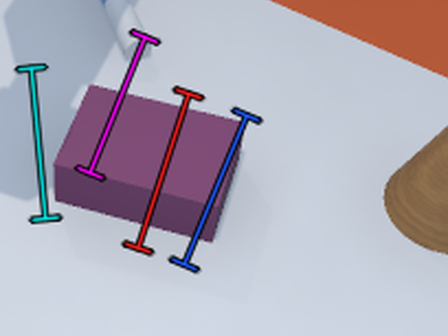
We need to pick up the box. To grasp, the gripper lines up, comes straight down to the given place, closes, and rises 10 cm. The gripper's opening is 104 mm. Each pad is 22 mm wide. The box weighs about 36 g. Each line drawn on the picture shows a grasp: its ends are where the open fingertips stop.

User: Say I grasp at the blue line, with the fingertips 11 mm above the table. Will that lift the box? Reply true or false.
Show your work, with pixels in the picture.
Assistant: Open fingertips: (184, 264) and (246, 115)
Way in: clear.
The fingers overlap it by 19 mm from their tips.
Width at the pads: 57 mm
Once gripped, the pads press on it head-on.
Weight: about 36 g
Center of mass: (149, 161), 37 mm horizontally from the middle of where it's gripped
The pads can hold that.
Answer: true
